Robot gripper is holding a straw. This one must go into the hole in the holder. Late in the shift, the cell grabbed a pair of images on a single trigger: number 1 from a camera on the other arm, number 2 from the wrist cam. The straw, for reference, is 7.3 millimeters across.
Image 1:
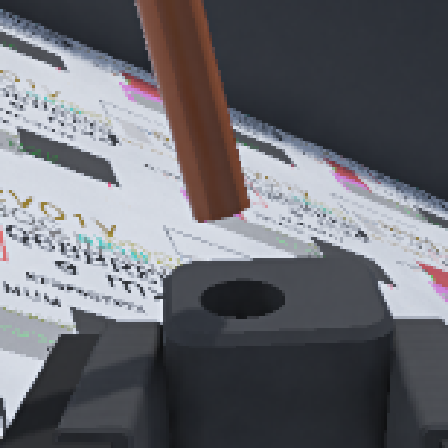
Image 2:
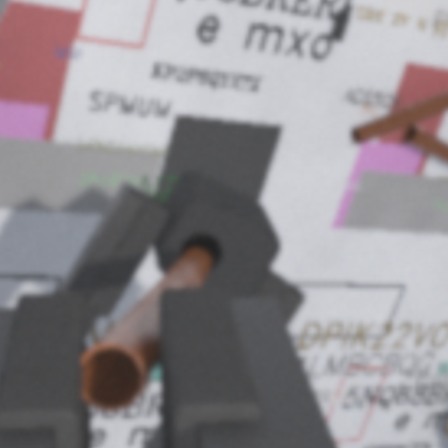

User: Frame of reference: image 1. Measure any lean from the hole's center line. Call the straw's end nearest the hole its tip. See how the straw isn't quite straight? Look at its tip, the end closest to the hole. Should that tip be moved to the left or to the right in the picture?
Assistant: Left

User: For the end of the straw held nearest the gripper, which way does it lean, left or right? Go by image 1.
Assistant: left

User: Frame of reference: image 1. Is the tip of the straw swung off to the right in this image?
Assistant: Yes.

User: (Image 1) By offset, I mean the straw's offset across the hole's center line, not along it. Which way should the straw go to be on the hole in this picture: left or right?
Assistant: right

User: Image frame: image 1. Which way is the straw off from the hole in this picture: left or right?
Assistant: left

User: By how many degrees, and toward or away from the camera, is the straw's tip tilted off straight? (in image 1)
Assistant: 8 degrees, toward the camera.
